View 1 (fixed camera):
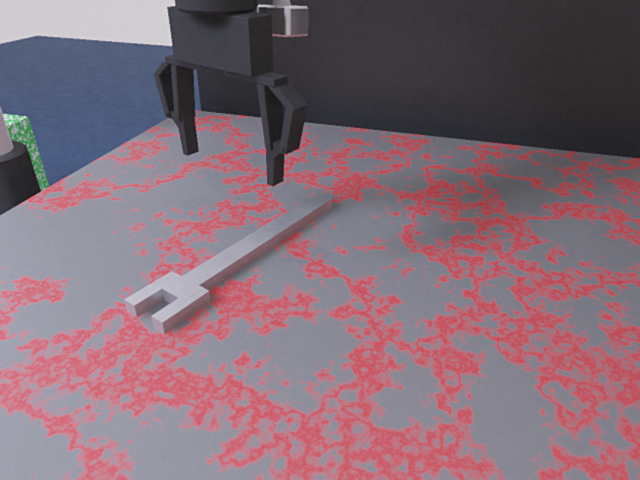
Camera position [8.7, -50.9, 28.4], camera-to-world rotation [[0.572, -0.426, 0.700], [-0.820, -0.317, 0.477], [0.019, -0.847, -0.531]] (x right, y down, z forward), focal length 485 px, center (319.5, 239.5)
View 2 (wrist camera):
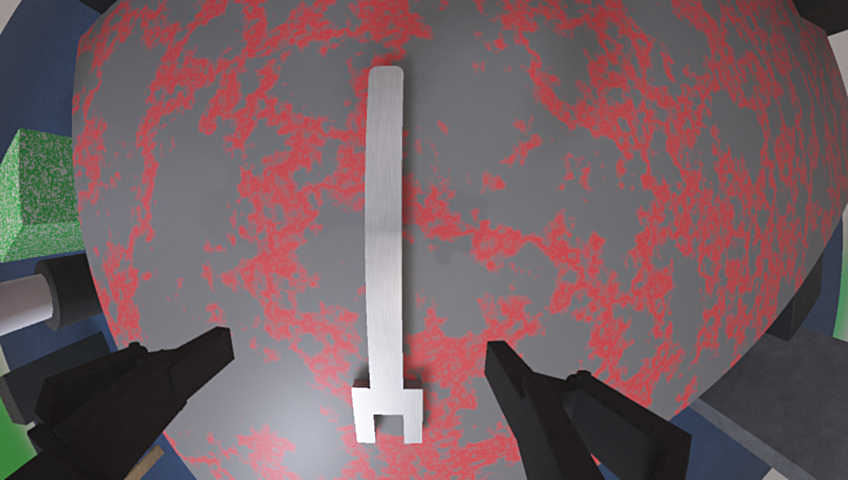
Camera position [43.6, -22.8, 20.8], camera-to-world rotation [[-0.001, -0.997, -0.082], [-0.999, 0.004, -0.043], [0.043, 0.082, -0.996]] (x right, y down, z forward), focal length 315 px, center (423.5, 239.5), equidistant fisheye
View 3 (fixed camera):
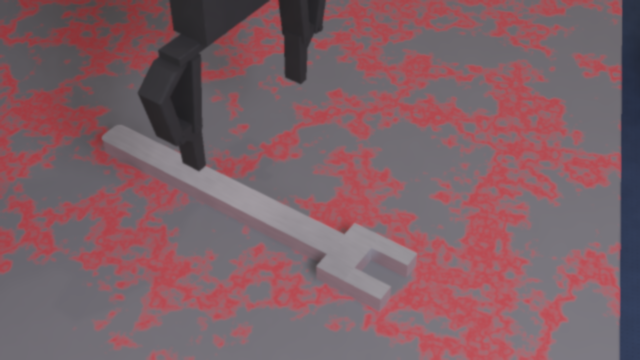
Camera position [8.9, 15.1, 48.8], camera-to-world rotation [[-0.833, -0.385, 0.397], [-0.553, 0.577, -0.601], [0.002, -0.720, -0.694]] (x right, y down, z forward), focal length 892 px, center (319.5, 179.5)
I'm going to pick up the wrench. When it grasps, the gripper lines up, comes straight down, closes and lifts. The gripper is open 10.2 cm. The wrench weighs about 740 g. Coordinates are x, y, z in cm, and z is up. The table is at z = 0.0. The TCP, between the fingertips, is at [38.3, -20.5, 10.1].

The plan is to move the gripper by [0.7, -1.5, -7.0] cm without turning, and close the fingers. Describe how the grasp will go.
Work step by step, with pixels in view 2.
Open fingertips: [311, 289] and [483, 293]
Their height above the table: 3.1 cm
Way in: clear.
Between the pads: nothing. They close 1.7 cm short of it.
Answer: The fingers miss it, and close on air.

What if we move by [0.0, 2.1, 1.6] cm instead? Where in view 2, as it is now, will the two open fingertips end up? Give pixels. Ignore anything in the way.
[173, 351] and [433, 381]

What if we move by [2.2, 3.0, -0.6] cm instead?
[181, 286] and [405, 301]

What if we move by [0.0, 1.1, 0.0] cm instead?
[211, 341] and [457, 359]
